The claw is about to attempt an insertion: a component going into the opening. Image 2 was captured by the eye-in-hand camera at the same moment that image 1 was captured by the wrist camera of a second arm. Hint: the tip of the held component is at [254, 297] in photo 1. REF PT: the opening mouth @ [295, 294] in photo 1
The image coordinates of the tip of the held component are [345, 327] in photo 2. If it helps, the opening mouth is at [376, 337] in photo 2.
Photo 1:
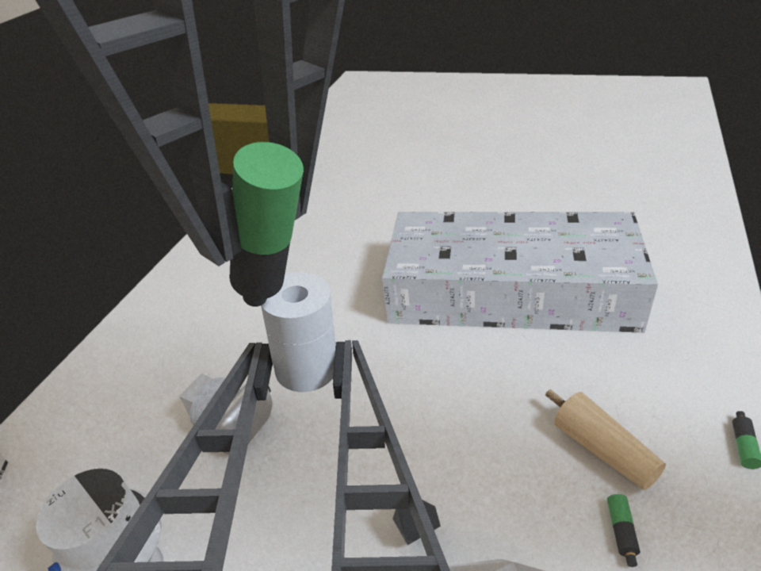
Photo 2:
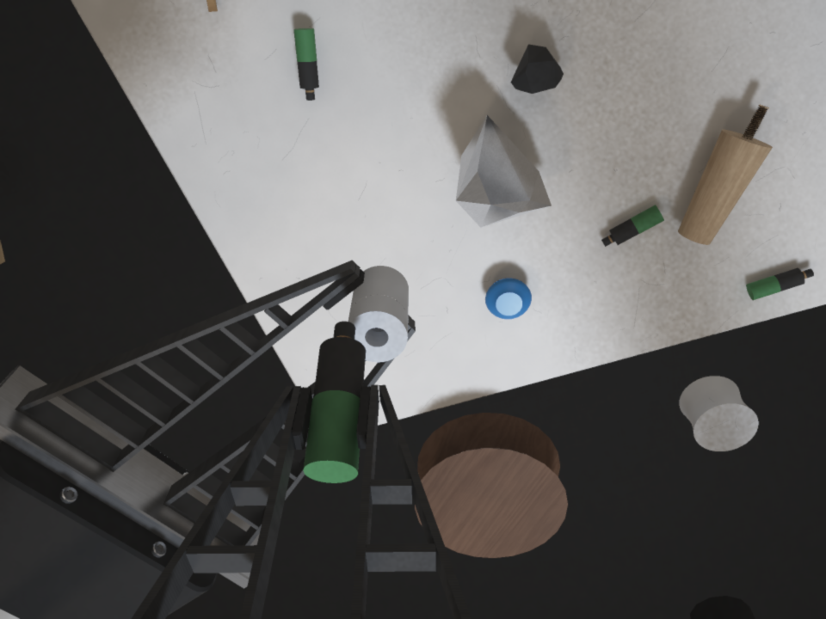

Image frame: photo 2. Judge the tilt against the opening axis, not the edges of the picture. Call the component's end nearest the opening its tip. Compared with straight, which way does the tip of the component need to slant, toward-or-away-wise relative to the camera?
Away from the camera
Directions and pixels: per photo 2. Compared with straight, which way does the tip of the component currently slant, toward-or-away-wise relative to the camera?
Toward the camera
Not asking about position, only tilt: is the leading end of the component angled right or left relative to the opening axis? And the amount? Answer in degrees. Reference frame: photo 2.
Left, 3°
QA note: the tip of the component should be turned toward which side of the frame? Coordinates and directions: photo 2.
Right
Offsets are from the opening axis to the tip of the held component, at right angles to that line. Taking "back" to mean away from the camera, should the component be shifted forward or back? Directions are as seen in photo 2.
back
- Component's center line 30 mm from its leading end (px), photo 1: [265, 198]
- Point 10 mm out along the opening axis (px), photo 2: [374, 361]
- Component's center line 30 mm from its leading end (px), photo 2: [334, 438]
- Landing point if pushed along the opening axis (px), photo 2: [345, 323]
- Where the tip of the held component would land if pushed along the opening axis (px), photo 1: [256, 303]
